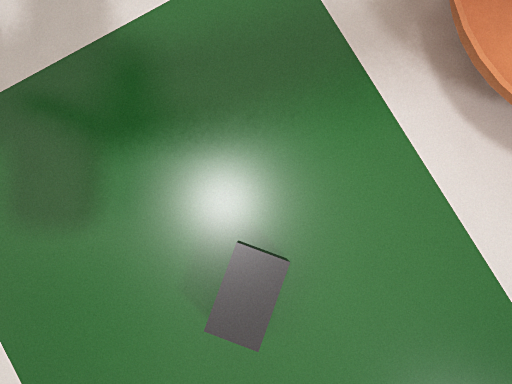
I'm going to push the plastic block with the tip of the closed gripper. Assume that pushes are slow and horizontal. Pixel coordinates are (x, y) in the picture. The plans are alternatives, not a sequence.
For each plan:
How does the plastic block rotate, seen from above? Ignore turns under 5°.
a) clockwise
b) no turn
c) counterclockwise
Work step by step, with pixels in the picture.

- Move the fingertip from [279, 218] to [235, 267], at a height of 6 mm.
Center of mass: [247, 292]
Looking along the push, its line passes 13 mm right of the center of mass.
Pushing on the right turns it counterclockwise.
Answer: c

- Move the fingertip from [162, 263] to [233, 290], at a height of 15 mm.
Center of mass: [247, 292]
The line of the push goes through the center of mass.
That leaves almost no lever to turn it.
Answer: b

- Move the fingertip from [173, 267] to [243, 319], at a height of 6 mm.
Center of mass: [247, 292]
Looking along the push, its line passes 13 mm right of the center of mass.
Pushing on the right turns it counterclockwise.
Answer: c
